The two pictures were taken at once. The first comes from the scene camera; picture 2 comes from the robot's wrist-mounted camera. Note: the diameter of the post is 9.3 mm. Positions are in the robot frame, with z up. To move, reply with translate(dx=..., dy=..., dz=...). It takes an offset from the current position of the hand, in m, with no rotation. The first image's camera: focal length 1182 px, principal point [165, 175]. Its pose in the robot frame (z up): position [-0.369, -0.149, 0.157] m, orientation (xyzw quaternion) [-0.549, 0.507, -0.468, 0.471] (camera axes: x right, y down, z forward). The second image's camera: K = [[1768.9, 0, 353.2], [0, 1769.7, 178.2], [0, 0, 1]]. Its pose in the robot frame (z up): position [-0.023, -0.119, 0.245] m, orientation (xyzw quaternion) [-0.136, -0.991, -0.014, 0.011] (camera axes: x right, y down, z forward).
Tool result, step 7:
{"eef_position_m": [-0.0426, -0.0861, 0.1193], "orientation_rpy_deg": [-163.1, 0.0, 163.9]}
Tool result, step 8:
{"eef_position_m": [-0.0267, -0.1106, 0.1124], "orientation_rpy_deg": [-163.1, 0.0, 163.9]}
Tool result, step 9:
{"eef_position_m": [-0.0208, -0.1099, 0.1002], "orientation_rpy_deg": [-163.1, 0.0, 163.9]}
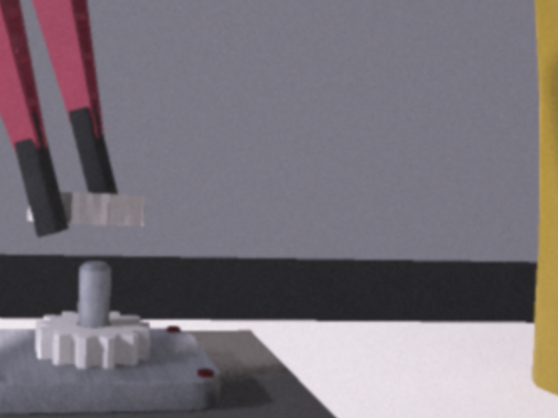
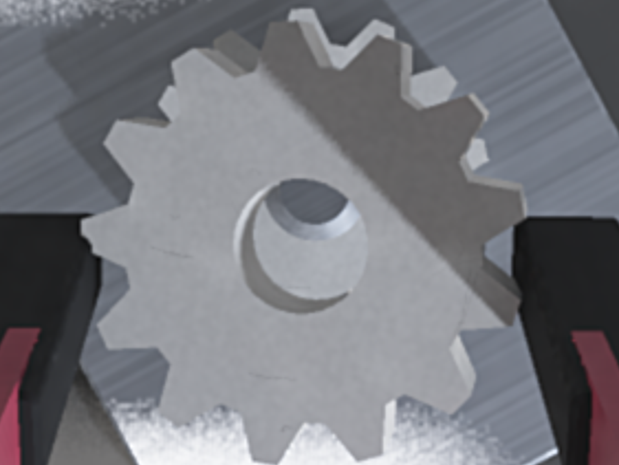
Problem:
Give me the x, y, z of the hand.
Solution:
[-0.0208, -0.1099, 0.1002]

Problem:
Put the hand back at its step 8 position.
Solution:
translate(dx=-0.0059, dy=-0.0007, dz=0.0122)

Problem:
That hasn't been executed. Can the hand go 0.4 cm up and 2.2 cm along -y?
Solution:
translate(dx=0.0000, dy=-0.0220, dz=0.0040)

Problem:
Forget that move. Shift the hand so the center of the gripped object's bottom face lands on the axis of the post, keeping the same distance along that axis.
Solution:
translate(dx=-0.0009, dy=-0.0033, dz=0.0000)
